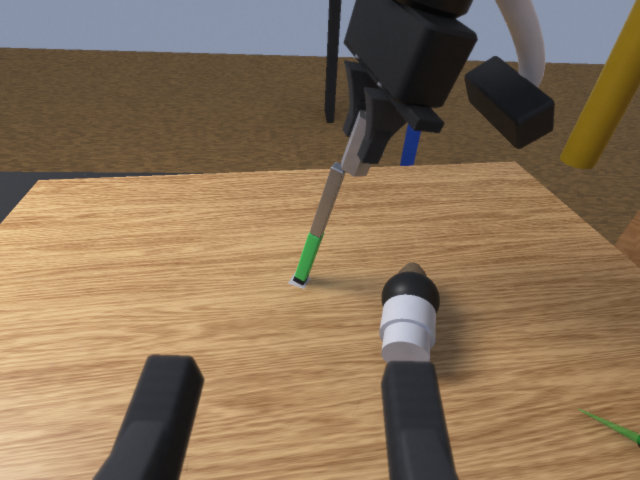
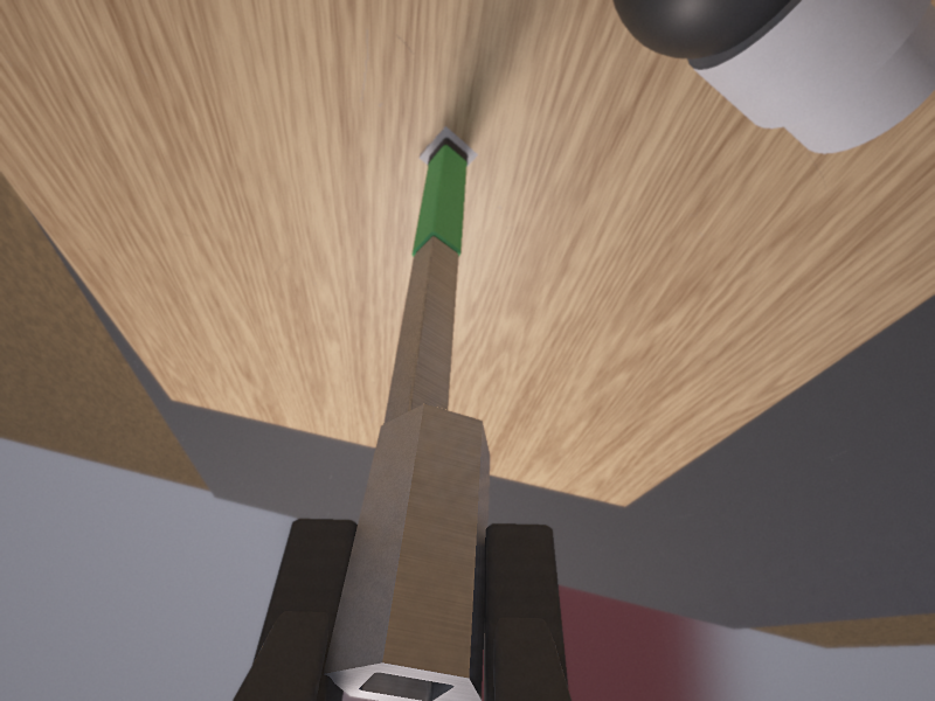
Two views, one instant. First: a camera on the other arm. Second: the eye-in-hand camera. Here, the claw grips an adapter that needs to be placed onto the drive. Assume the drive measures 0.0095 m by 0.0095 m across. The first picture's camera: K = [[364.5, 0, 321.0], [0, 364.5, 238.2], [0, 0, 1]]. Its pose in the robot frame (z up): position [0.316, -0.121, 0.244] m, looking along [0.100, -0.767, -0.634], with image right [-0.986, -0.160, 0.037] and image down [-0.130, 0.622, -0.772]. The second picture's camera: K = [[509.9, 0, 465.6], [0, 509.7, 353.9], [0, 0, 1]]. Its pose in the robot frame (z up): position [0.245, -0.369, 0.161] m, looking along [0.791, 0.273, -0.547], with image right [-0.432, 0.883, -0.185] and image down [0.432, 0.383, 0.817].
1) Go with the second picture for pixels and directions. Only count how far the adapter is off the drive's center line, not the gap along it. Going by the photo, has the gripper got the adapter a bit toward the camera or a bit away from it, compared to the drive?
A bit toward the camera, 8 mm.
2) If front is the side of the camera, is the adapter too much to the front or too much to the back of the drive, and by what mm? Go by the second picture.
Too much to the front, 8 mm.
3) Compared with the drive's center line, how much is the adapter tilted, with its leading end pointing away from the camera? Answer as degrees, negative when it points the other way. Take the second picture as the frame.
1
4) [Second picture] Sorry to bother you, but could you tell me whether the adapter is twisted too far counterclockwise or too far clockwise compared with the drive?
Counterclockwise
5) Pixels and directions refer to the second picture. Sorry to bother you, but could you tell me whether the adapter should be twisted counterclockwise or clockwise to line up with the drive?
Clockwise
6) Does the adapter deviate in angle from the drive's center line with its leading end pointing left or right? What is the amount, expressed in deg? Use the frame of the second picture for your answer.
2 degrees right
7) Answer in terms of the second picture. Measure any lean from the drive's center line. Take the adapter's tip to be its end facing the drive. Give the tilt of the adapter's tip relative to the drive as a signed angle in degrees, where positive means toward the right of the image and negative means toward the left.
+2°
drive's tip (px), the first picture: [339, 166]
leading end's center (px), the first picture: [353, 168]
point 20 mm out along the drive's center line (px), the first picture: [348, 141]
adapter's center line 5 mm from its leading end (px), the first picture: [356, 162]
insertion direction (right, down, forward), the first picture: [-0.25, 0.69, 0.68]
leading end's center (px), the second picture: [437, 439]
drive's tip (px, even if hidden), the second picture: [411, 451]
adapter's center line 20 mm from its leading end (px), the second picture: [422, 550]
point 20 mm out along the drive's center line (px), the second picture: [398, 555]
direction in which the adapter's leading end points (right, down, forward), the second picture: [0.06, -0.70, 0.72]
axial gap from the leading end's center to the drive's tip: 0.2 cm
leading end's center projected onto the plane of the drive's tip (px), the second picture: [438, 428]
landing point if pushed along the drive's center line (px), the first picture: [352, 171]
